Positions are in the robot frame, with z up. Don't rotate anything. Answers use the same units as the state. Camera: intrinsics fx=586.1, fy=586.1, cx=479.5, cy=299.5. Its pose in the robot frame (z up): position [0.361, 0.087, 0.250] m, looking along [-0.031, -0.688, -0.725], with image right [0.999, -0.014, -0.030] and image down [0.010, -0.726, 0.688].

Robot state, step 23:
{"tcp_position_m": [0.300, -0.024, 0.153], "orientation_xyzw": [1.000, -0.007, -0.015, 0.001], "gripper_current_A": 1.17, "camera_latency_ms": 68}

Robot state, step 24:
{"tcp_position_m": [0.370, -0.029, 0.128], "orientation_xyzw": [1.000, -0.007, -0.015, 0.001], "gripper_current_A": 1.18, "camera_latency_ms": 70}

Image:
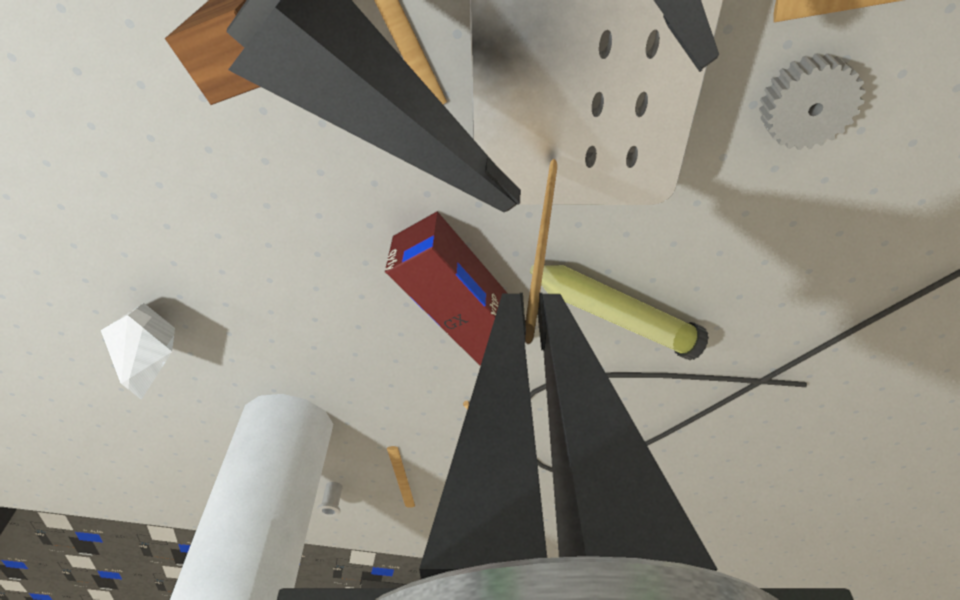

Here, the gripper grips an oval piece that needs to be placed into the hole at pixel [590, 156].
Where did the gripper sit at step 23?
[0.300, -0.024, 0.153]

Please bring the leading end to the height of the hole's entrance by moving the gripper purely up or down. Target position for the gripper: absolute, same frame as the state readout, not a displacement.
[0.370, -0.029, 0.124]

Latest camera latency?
70 ms

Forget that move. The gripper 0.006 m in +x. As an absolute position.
[0.376, -0.029, 0.128]
